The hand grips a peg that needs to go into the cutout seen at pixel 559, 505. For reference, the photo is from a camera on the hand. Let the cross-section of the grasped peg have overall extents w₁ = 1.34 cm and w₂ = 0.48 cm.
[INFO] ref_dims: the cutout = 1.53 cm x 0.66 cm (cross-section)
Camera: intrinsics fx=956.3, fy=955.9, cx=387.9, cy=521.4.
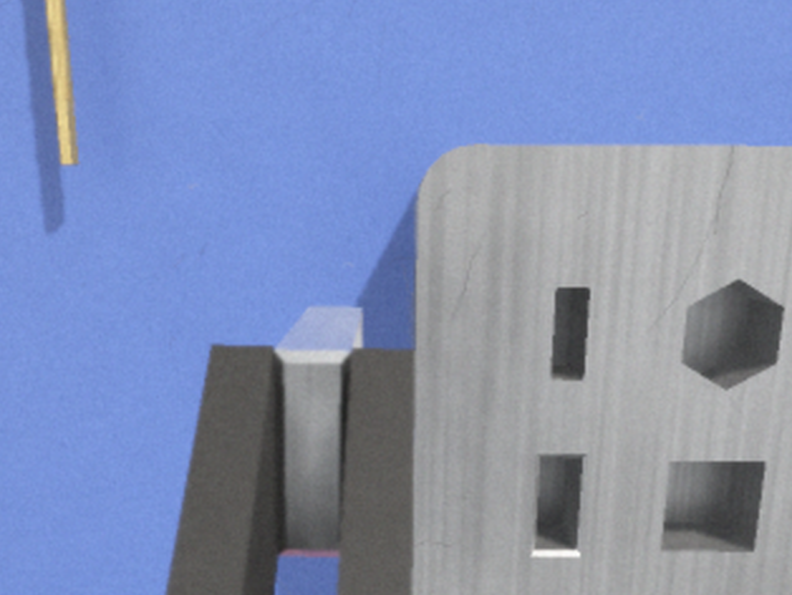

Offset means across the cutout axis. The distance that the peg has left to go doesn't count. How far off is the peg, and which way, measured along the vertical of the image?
28.8 mm toward the top
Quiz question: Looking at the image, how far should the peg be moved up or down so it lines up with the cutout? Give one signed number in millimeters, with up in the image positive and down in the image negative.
-28.8 mm
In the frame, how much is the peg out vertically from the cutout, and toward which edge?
28.8 mm, toward the top edge
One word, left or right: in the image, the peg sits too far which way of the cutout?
left
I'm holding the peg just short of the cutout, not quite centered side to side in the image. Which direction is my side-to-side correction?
Rightward.
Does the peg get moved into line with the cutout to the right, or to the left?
right
